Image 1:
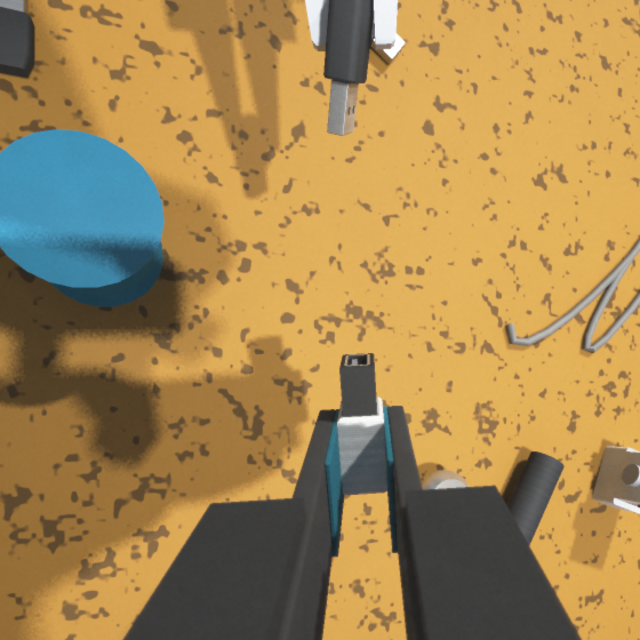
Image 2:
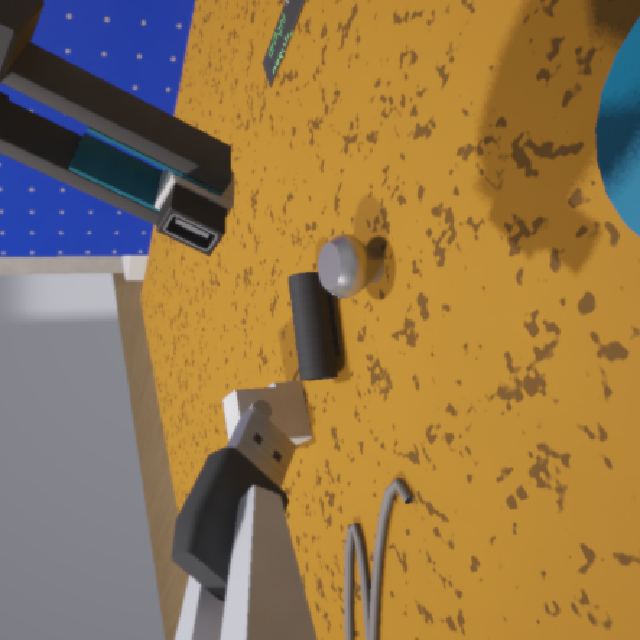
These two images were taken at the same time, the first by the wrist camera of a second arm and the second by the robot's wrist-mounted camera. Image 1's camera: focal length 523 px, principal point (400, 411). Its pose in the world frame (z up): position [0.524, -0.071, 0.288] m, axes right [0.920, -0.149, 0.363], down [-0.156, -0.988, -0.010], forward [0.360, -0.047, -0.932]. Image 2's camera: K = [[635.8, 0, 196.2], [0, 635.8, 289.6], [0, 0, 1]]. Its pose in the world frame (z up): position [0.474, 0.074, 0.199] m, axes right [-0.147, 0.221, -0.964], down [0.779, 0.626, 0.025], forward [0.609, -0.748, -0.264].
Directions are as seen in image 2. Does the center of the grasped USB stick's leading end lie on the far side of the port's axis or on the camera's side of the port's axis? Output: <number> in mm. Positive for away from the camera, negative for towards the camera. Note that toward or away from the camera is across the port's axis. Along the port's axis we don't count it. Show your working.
Image 2: tip at (269, 429), port at (190, 232)
Image 1: tip at (340, 132), port at (357, 359)
Let g be the gap along the axis, d the offset away from image 2's camera, and s the offset to the right in image 2
s ≈ 19.7 mm
In image 2 it looks 36.9 mm out along the axis: 0.54 g + 0.84 d - 0.09 s = 36.9
In image 1 it looks 60.9 mm out along the axis: 0.98 g + 0.09 d + 0.19 s = 60.9
Solving: g = 57.5 mm, d = 9.1 mm
=> +9.1
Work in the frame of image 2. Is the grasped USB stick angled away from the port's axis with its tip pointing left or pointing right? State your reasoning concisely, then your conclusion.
Tip at (269, 429)
30 mm back along its center line: (212, 561)
If it were straight, that would be at (275, 572)
The difference has a component of 62.4 px left
At about 6.07 px/mm, that's 62.4 / 6.07 = 10.3 mm
Its rear end leans asin(10.3 / 30) = 20° that way, so its tip points right
=> right
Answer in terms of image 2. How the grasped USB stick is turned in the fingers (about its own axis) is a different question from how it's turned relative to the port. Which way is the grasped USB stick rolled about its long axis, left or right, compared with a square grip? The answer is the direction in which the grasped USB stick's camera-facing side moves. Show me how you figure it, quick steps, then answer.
Across its tip, its midline runs from (248, 409) to (290, 448)
Square in the fingers, that would run from (244, 412) to (294, 445)
So it's rolled about 13° right
=> right
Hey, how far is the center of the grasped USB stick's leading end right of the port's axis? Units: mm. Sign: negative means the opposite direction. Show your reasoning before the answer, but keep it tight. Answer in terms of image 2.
Tip at (269, 429), port at (190, 232)
Gap along the axis ≈ 57.6 mm
Pushed straight in, it lands at (263, 263)
Its miss has a component of 73.6 px right
Scale that way ≈ 3.73 px/mm
Offset = 73.6 / 3.73 = 19.7 mm
=> +19.7
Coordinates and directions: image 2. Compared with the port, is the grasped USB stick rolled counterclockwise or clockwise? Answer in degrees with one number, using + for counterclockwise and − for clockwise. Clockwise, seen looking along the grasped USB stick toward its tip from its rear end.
-11
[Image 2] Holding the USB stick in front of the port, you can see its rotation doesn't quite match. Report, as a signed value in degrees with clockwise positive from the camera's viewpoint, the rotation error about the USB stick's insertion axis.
+11 degrees
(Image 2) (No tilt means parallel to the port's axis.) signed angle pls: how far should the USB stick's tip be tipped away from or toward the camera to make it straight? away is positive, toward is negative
+2°
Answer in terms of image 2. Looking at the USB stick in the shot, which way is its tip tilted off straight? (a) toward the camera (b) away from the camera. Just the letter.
a
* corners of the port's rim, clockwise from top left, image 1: (348, 355), (367, 354), (367, 364), (346, 365)
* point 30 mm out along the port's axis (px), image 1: (349, 240)
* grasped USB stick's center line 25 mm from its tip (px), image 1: (351, 18)
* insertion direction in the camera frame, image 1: [0.04, 0.95, 0.31]
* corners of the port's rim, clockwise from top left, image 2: (173, 214), (216, 235), (206, 250), (164, 229)
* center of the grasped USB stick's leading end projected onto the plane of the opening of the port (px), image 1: (354, 344)
